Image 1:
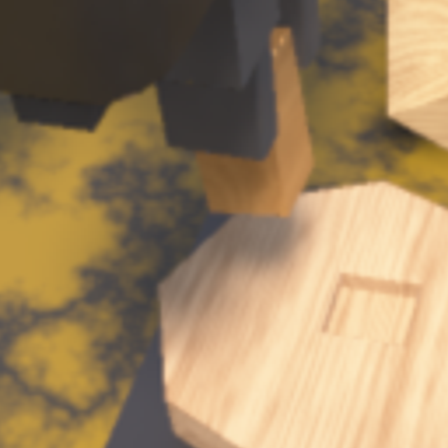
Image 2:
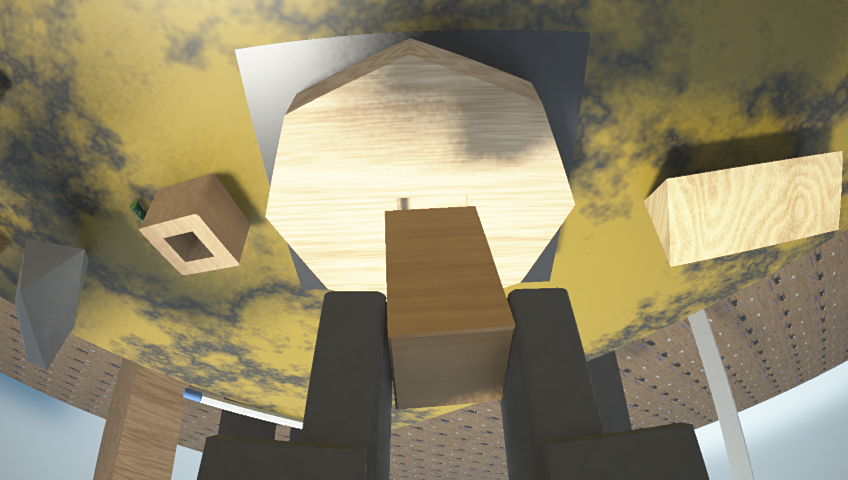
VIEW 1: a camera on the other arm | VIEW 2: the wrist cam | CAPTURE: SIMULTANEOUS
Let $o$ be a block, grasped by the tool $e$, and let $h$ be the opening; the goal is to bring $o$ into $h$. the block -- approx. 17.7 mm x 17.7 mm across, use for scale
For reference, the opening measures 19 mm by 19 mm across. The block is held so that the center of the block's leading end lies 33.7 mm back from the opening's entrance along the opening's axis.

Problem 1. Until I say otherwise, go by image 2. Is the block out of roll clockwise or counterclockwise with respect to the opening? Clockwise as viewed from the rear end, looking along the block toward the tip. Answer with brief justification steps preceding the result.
Across its tip, its midline runs from (387,247) to (473,241)
Matched to the opening, that would run from (387,248) to (473,240)
So it's rolled about 2° clockwise
Answer: Clockwise
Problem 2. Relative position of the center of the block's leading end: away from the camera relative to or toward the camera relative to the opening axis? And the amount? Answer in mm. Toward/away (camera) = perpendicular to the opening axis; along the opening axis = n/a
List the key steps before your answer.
Image 2: tip at (430,244), opening at (434,224)
Image 1: tip at (262,189), opening at (370,305)
Let g be the gap along the axis, d the offset away from image 2's camera, and s the offset to the right in image 2
s ≈ -1.1 mm
In image 2 it looks 4.0 mm out along the axis: 0.64 g + 0.77 d = 4.0
In image 1 it looks -22.7 mm across the axis (right is positive): 0.97 d + 0.23 s = -22.7
Solving: g = 34.1 mm, d = -23.1 mm
Answer: Toward, 23.1 mm
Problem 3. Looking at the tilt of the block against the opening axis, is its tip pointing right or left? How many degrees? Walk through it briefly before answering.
Tip at (430,244)
30 mm back along its center line: (448,355)
If it were straight, that would be at (433,370)
The difference has a component of 15.4 px right
At about 6.36 px/mm, that's 15.4 / 6.36 = 2.4 mm
Its rear end leans asin(2.4 / 30) = 5° that way, so its tip points left
Answer: Left, 5°
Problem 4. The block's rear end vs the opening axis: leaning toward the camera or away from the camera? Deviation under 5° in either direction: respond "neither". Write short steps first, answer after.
If it were straight, the block would be seen about 43° from end-on
It's seen about 35° from end-on
Its rear end leans 43 - 35 = 8° toward the camera, so its tip points away from the camera
Answer: Toward
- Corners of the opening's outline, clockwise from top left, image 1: (340,269), (420,281), (403,343), (320,329)
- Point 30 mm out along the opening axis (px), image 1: (370,212)
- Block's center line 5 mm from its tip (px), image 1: (258,170)
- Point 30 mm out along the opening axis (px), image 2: (437,303)
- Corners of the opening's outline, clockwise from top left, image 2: (399,199), (467,197), (466,247), (404,249)
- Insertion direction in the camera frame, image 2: [-0.02, -0.67, 0.75]
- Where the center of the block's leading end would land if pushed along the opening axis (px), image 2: (428,157)
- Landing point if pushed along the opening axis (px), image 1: (274,292)
